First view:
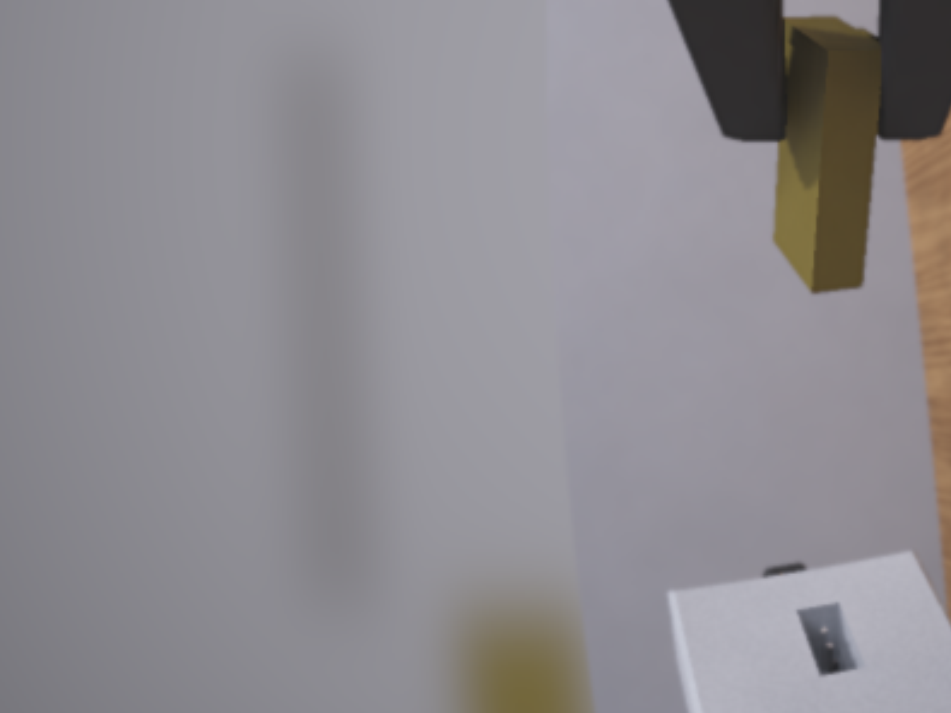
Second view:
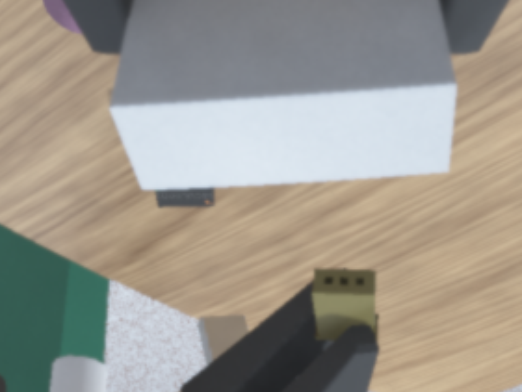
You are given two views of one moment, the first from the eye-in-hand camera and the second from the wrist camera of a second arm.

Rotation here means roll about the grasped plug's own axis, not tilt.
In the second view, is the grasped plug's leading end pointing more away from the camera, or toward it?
Toward

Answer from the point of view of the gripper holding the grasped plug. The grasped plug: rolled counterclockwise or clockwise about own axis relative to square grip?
Counterclockwise

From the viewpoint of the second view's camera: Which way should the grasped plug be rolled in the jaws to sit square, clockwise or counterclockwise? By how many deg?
Counterclockwise, 21.2 deg

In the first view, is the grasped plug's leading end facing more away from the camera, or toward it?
Away

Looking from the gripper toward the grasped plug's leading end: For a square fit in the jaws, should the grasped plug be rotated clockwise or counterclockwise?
Clockwise

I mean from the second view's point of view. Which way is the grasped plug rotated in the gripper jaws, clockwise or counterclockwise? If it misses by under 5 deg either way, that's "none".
Clockwise
